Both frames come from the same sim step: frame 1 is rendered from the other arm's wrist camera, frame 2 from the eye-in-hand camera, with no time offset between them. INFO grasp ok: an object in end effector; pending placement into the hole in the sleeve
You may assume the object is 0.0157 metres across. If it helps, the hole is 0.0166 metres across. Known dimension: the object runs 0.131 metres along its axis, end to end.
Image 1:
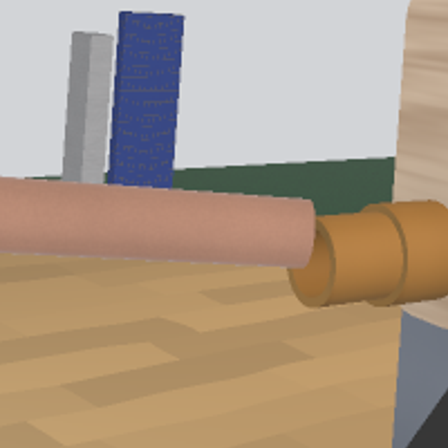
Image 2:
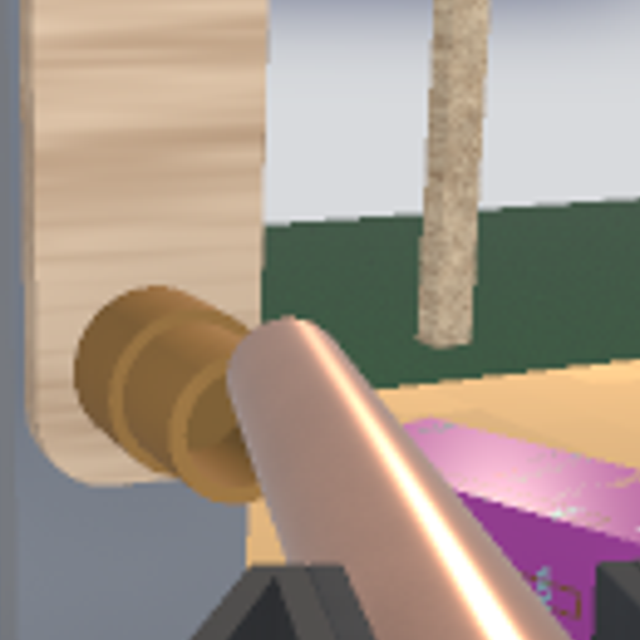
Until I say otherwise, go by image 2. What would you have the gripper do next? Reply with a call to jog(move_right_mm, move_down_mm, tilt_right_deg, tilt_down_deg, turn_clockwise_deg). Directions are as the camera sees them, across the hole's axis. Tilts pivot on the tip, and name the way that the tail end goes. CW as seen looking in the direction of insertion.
jog(-4.1, 8.0, 19, 4, 0)
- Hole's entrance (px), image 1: x=310, y=262
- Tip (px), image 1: x=305, y=233
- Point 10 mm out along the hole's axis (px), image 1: x=273, y=266
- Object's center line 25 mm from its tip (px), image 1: x=196, y=226
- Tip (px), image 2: x=286, y=377
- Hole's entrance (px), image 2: x=243, y=429
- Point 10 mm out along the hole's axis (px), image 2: x=272, y=449
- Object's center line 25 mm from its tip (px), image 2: x=307, y=415
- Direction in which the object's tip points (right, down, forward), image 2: [0.01, -0.20, 0.98]
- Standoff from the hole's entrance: 0.0046 m
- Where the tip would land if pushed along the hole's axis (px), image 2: x=272, y=369
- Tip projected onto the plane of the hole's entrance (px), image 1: x=322, y=232
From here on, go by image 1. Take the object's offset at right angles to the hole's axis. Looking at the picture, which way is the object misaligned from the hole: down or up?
Up
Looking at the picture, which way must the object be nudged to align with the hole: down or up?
Down
